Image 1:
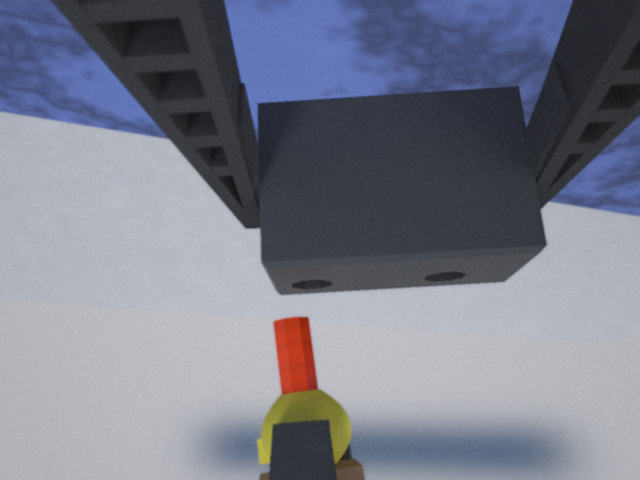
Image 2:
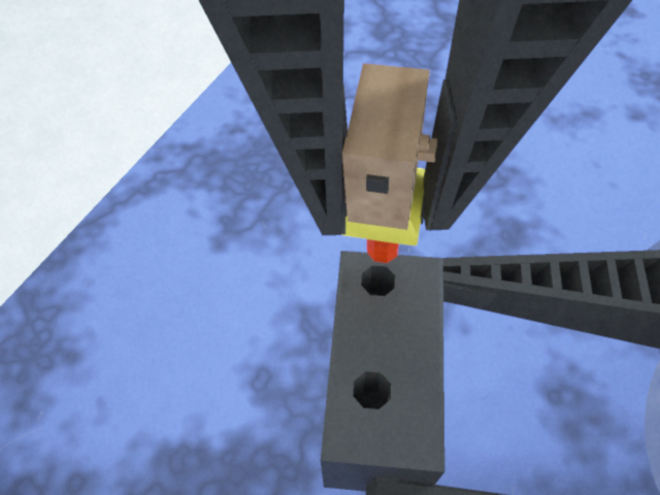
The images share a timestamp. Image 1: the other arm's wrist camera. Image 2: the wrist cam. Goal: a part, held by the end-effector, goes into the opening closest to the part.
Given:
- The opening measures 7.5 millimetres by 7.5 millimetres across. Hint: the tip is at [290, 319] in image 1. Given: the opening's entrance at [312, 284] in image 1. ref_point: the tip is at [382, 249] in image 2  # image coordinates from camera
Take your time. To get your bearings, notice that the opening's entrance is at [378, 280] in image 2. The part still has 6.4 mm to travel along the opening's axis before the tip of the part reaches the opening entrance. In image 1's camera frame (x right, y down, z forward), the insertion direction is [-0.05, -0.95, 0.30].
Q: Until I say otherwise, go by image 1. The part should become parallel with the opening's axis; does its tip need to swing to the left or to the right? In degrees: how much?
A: 5° right

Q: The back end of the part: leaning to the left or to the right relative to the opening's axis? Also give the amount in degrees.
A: 5° right

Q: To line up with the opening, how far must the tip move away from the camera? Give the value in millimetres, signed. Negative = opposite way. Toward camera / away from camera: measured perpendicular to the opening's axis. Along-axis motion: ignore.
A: 0.2

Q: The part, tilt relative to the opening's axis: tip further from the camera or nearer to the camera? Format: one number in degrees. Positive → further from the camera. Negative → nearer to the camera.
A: -2
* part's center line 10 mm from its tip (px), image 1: [297, 375]
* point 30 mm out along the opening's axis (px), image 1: [320, 455]
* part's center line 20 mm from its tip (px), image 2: [384, 201]
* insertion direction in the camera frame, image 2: [0.01, 0.52, 0.85]
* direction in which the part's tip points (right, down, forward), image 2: [0.07, 0.45, 0.89]
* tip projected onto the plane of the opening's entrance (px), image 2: [381, 264]
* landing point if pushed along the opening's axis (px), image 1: [289, 285]
